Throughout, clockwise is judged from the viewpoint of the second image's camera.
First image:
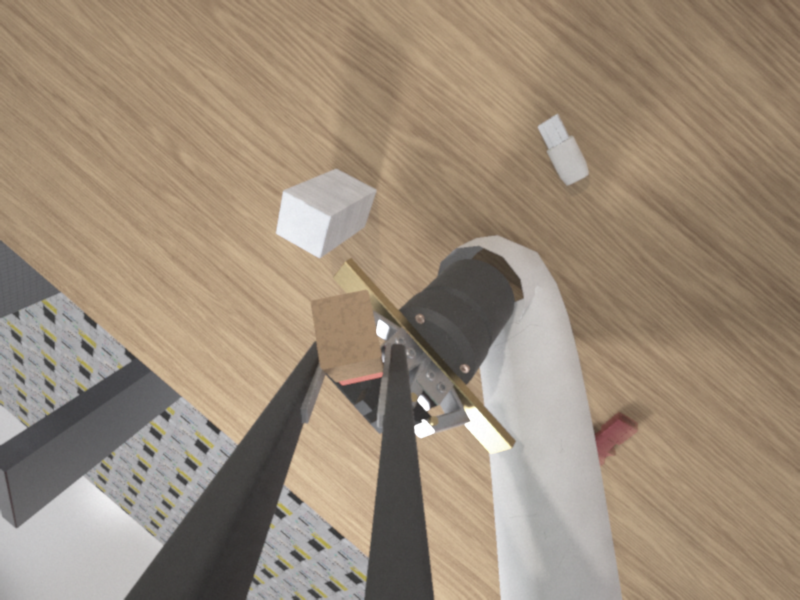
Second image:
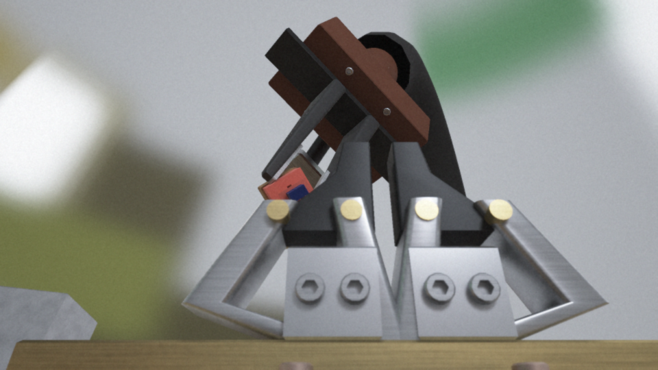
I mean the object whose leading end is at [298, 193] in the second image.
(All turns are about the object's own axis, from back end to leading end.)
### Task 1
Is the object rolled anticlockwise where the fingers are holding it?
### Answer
No
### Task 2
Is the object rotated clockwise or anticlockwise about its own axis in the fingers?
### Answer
Clockwise
